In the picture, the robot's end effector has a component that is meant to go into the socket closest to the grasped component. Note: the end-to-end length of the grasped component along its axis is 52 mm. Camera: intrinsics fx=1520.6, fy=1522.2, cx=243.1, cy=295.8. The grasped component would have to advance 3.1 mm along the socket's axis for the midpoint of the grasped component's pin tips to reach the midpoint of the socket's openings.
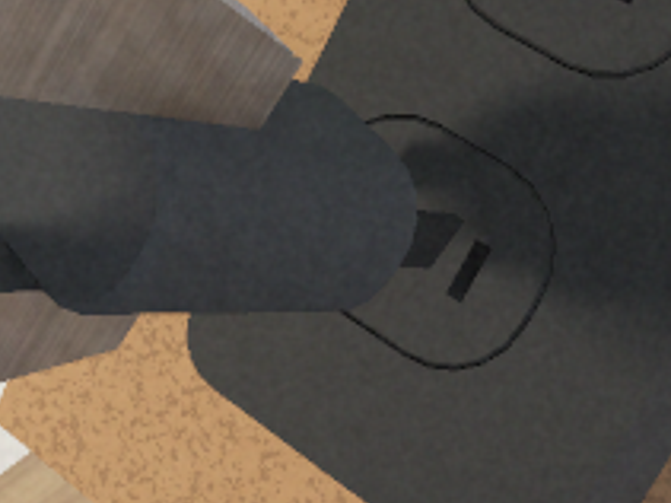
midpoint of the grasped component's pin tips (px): (405, 203)
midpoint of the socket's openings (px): (421, 241)
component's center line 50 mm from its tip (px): (78, 174)
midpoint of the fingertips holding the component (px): (187, 184)
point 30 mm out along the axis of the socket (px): (292, 240)
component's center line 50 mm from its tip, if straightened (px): (148, 187)
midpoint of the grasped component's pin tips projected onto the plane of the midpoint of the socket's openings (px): (417, 204)
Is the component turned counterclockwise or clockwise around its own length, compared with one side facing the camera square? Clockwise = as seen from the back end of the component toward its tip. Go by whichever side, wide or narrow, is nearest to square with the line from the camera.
clockwise
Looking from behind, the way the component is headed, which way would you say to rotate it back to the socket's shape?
Counterclockwise.
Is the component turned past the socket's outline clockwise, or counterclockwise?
clockwise
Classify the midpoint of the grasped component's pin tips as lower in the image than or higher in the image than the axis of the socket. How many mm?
higher, 4 mm
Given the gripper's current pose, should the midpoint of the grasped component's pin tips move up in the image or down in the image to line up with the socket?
down
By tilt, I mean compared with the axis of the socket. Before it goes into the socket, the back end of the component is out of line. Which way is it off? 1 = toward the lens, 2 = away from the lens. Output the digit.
2
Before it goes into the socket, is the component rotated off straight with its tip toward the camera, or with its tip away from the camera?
It's rotated with its tip toward the camera.
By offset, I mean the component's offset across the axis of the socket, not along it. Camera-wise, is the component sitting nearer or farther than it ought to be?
farther
